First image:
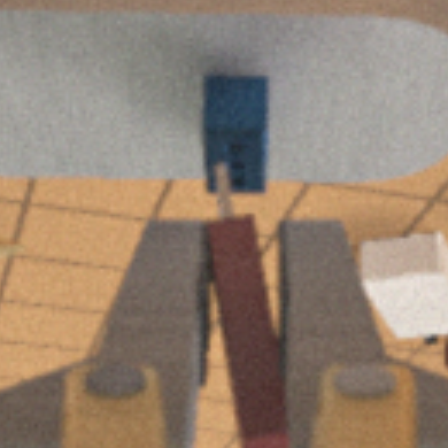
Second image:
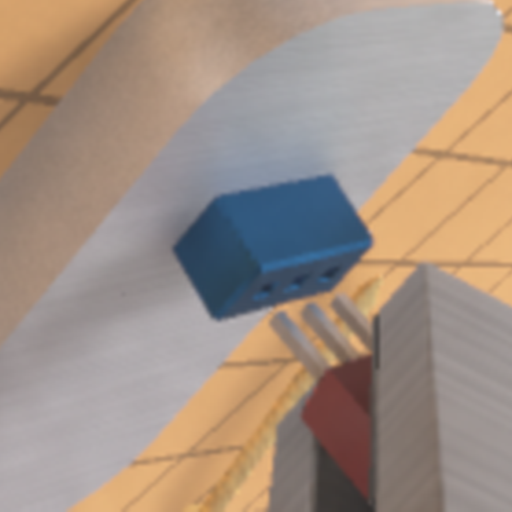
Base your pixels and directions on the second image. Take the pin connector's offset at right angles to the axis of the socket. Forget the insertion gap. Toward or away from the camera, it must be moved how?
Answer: Toward the camera
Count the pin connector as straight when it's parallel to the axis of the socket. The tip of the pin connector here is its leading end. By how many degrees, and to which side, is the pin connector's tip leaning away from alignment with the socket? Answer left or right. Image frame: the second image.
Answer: 8.8 degrees, left
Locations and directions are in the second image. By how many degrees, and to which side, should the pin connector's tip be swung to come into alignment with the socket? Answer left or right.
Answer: 8.8 degrees, right
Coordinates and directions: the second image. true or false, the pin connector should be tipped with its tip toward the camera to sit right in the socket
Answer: true
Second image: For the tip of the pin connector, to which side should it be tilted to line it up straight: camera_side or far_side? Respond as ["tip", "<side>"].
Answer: ["tip", "camera_side"]
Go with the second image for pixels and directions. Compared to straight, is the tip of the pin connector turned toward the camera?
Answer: No
